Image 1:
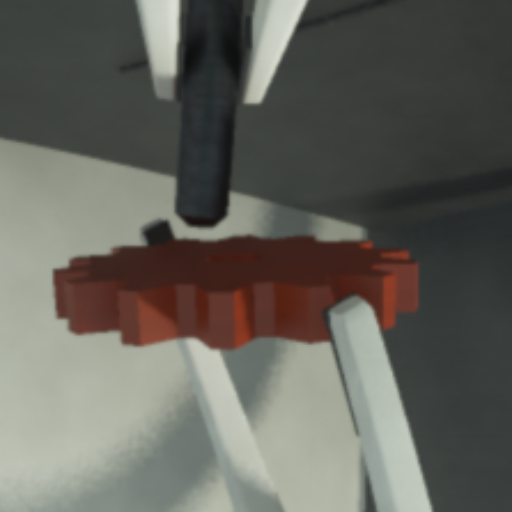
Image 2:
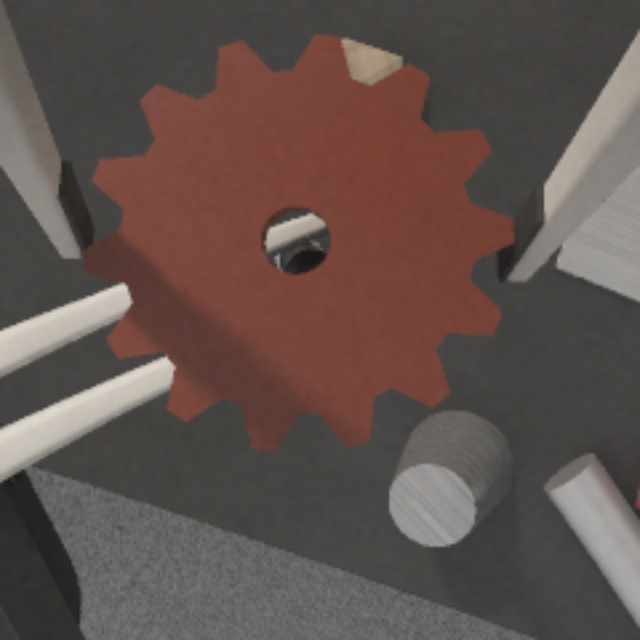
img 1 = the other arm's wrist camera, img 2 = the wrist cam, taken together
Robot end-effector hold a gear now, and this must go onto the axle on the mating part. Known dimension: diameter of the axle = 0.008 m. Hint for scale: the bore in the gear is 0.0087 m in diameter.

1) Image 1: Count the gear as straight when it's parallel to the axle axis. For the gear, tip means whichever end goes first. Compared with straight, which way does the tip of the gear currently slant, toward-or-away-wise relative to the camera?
Away from the camera
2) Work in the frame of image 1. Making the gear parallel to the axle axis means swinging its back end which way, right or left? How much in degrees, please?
Left, 7 deg
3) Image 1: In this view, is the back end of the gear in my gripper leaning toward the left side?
No
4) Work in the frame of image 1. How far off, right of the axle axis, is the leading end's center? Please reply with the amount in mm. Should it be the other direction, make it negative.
5.4
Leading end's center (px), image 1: x=234, y=257
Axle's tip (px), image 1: x=200, y=225
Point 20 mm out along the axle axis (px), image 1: x=191, y=353
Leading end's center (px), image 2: x=298, y=243
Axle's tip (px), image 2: x=312, y=278
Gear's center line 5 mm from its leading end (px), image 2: x=296, y=241
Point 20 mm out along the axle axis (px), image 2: x=320, y=289
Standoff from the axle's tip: 4.5 mm
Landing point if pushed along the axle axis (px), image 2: x=297, y=242
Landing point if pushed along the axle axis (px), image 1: x=236, y=228
